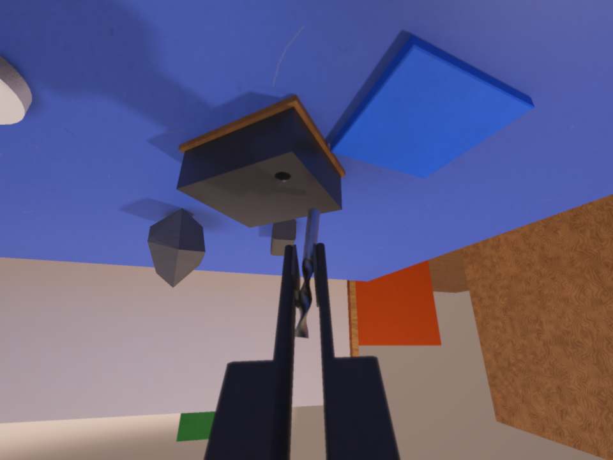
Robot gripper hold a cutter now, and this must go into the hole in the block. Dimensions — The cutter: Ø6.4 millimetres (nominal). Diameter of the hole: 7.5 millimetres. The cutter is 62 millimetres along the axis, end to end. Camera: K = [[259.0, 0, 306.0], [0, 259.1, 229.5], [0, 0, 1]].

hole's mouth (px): (282, 176)
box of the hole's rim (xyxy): [274, 172, 290, 181]
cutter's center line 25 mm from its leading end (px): (309, 255)
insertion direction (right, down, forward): [0.01, -0.93, 0.36]
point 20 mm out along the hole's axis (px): (280, 215)
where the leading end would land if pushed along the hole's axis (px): (314, 194)
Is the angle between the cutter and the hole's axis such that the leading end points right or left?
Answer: right
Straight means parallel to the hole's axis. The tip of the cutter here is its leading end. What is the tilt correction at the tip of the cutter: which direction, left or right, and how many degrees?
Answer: Left, 5°
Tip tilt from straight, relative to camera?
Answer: 3° away from the camera.
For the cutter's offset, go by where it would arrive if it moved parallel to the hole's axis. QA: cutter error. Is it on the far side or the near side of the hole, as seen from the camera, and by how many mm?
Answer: Far side, 15.8 mm
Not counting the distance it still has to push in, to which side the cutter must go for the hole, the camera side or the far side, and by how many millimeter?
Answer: To the camera side, 15.8 mm.
